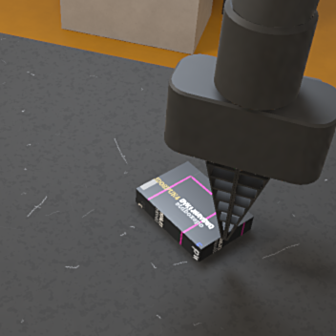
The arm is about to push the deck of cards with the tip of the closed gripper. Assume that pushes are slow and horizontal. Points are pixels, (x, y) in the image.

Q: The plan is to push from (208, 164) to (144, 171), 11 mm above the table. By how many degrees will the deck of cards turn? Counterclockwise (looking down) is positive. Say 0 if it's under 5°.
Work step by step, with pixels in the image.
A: In the image, it goes mostly left.
The center of mass is at (193, 208).
The push's line passes above the center of mass.
Pushing left, above the center of mass, turns it counterclockwise.
Answer: 27
